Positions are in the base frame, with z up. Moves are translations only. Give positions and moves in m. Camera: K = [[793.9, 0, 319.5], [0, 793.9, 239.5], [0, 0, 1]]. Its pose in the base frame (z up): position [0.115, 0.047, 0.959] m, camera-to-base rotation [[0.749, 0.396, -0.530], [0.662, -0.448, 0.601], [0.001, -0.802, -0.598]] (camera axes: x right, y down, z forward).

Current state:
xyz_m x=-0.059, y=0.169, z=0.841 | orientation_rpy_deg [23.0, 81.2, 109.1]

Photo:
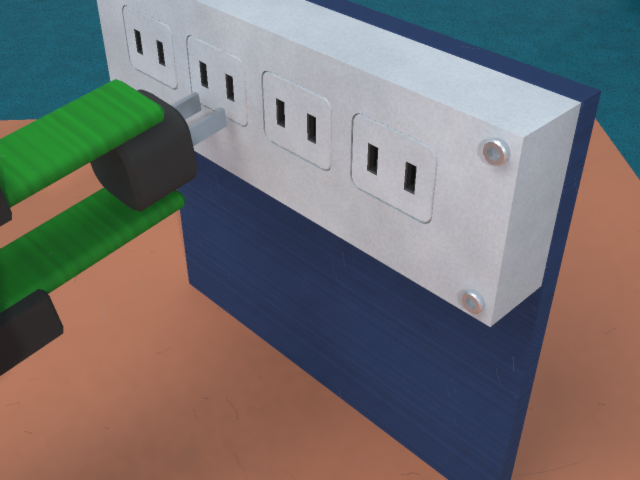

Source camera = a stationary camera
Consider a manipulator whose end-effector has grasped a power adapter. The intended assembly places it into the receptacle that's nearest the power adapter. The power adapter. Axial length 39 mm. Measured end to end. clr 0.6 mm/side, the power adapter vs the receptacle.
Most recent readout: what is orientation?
[23.0, 81.2, 109.1]

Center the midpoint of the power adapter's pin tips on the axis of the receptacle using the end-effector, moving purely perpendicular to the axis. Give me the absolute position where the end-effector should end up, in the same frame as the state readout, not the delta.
x=-0.058, y=0.169, z=0.850
